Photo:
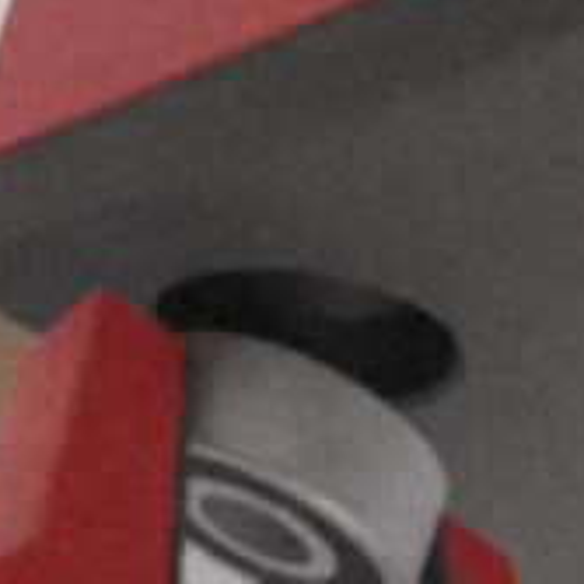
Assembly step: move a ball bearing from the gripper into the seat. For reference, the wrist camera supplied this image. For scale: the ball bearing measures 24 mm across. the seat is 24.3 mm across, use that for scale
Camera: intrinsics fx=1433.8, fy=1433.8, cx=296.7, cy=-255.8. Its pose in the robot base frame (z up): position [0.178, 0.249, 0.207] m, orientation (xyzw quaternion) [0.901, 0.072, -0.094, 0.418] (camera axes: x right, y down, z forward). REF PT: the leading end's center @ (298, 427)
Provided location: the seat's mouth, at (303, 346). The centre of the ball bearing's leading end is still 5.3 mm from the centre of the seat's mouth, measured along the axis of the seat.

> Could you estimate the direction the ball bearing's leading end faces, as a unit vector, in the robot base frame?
[0.18, -0.11, -0.98]
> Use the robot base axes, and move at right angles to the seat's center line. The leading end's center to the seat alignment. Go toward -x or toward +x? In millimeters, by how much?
0.4 mm -x
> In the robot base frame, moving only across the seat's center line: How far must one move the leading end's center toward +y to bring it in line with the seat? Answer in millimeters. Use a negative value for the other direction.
1.9
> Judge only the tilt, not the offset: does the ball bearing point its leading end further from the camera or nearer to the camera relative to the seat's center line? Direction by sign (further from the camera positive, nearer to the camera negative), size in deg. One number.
1.3
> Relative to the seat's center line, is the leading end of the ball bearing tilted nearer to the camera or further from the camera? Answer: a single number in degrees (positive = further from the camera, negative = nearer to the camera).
1.3
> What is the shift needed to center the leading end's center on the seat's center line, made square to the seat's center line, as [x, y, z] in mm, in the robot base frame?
[-0.4, 1.9, -0.1]
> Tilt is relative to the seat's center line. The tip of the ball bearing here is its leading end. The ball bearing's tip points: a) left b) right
b
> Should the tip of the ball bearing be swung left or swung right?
It should be swung left.
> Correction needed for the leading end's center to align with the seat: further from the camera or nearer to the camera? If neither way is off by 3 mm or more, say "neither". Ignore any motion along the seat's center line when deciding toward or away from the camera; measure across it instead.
neither
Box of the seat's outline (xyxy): [152, 273, 458, 411]
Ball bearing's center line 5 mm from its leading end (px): (271, 490)
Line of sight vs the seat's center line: 67.0°
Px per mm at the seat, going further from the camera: 5.4
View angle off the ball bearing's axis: 69.2°
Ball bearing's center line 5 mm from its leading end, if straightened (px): (289, 496)
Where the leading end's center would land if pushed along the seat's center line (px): (306, 357)
